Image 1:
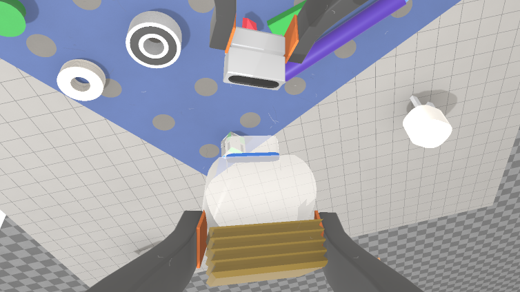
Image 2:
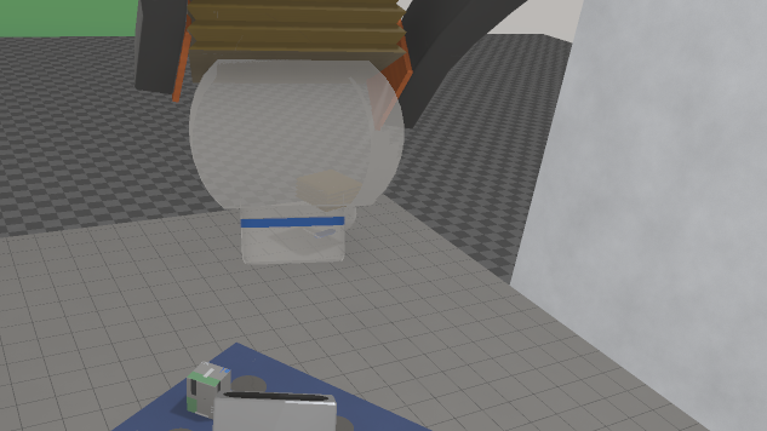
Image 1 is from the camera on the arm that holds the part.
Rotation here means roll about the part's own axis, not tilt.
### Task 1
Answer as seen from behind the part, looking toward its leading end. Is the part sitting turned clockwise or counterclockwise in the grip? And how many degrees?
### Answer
clockwise, 9.2°

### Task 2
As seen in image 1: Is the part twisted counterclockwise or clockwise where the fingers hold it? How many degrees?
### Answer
clockwise, 9.2°

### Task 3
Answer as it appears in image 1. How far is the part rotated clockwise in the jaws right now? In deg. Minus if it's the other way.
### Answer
9.2
